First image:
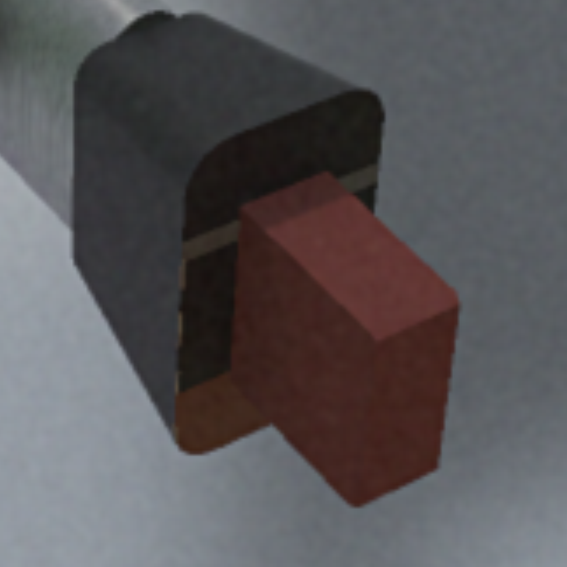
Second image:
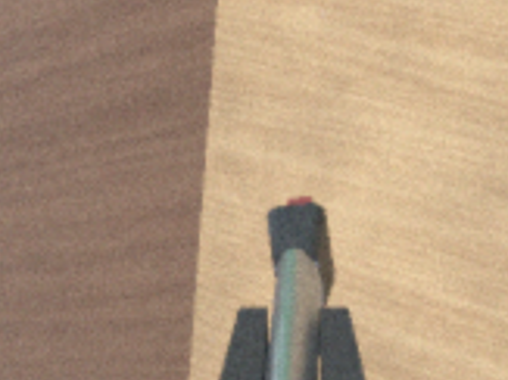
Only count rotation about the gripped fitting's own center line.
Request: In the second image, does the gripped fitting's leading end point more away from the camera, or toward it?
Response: Away

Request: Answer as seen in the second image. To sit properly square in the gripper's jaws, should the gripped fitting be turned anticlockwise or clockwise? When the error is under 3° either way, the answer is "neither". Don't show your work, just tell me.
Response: Clockwise

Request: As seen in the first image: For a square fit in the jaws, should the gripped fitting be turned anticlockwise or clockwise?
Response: Anticlockwise
